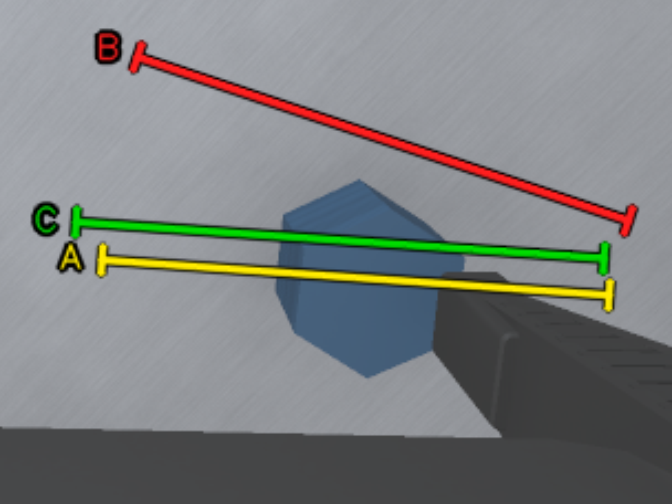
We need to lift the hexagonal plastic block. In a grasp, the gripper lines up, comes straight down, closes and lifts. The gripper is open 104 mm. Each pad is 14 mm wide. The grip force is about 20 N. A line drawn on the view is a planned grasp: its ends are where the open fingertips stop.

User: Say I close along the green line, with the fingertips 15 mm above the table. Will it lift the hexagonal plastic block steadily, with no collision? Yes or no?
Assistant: Yes
